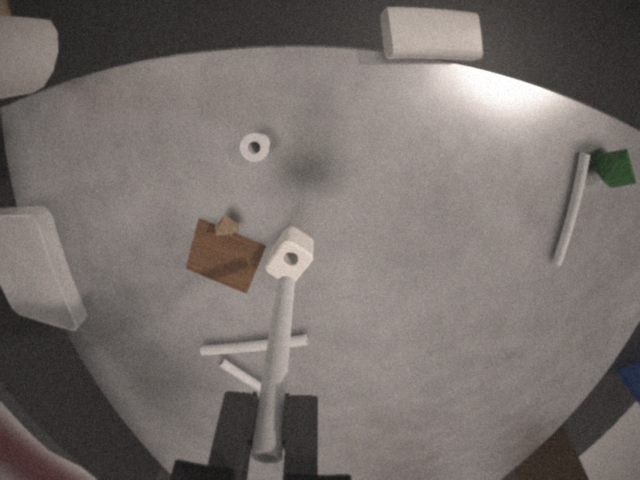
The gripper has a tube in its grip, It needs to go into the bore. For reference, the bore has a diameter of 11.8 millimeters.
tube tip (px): (286, 283)
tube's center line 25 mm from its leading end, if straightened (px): (282, 305)
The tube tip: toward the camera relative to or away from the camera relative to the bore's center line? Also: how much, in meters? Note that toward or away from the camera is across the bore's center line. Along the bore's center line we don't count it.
0.0007 m toward
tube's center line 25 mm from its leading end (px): (283, 304)
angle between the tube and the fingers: 3°
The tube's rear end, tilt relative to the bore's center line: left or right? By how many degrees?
1° right
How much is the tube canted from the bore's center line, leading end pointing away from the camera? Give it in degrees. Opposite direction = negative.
2
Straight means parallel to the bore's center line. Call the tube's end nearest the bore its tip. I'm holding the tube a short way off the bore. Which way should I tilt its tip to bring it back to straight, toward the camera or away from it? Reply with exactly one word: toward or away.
toward
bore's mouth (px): (290, 259)
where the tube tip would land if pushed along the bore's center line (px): (290, 258)
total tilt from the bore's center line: 2°
